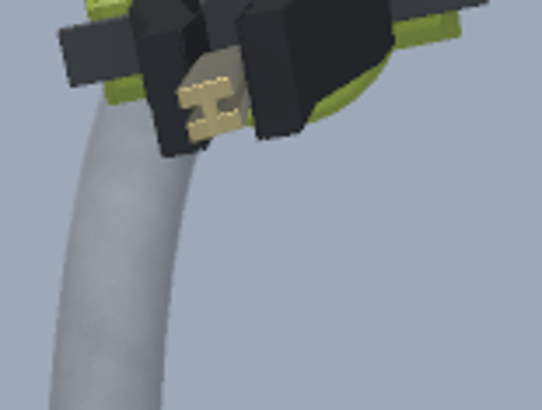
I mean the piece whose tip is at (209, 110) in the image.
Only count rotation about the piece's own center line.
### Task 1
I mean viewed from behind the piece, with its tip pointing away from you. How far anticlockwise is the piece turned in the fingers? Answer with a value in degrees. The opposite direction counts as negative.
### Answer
-4
